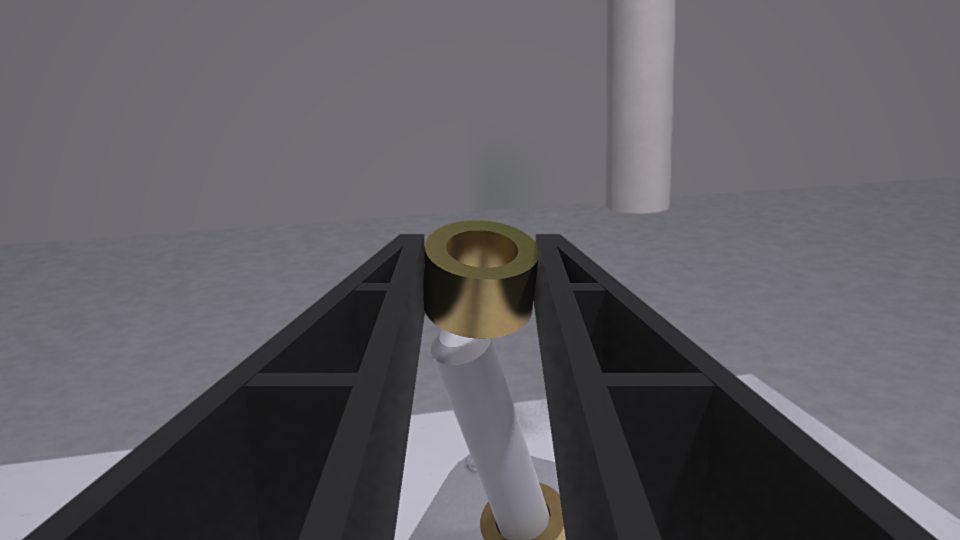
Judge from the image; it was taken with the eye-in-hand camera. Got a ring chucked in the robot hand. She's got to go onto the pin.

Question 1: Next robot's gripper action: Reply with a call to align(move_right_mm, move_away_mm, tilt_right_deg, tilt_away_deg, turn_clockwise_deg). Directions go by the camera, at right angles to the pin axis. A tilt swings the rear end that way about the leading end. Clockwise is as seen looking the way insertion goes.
align(-4.3, 1.1, -18, -1, 0)

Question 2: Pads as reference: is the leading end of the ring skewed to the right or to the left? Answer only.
Left
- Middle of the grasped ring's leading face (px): (477, 306)
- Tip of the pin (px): (457, 333)
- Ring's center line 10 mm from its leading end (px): (481, 251)
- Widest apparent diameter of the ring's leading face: 109 px
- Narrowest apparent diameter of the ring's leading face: 62 px
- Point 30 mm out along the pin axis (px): (402, 177)
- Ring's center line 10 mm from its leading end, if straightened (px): (461, 256)
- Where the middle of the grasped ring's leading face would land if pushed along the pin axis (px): (484, 329)
